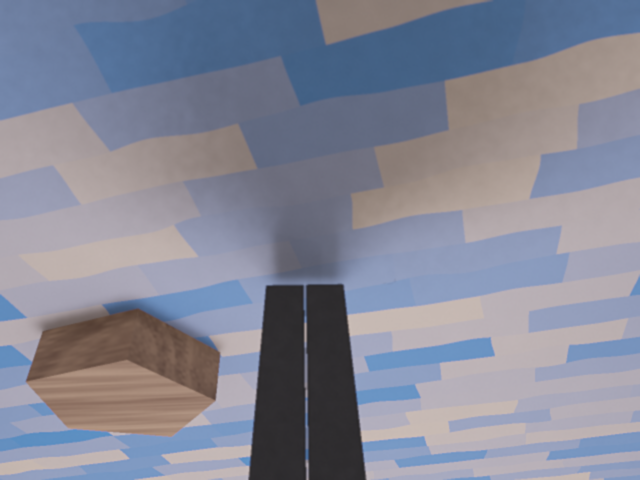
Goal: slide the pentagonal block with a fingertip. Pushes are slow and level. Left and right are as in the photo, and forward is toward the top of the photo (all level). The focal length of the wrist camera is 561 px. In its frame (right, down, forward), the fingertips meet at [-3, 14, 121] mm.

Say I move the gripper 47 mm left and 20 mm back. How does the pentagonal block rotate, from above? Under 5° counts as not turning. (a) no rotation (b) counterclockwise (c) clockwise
b
